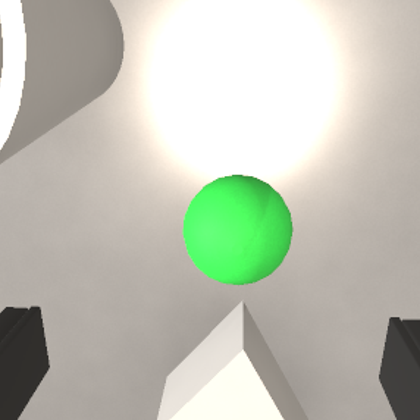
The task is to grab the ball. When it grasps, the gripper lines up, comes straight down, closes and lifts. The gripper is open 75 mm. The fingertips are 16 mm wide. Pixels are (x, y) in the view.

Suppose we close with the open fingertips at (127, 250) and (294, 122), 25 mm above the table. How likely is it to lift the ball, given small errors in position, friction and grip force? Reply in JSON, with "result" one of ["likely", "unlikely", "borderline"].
{"result": "borderline"}
